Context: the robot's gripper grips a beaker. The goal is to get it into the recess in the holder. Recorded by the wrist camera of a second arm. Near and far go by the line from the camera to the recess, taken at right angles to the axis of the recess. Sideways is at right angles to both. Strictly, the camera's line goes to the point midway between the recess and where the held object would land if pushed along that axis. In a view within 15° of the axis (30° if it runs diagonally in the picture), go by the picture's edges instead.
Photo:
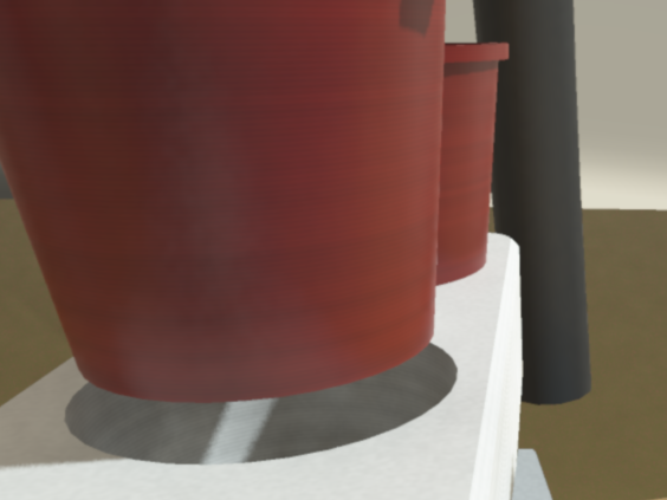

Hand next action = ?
It's lined up and straight, so guide it straight in.
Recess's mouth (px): (272, 381)
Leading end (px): (265, 337)
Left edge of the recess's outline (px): (66, 406)
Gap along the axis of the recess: 4.8 mm
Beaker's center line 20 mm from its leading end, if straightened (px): (234, 135)
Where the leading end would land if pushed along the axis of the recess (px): (272, 381)
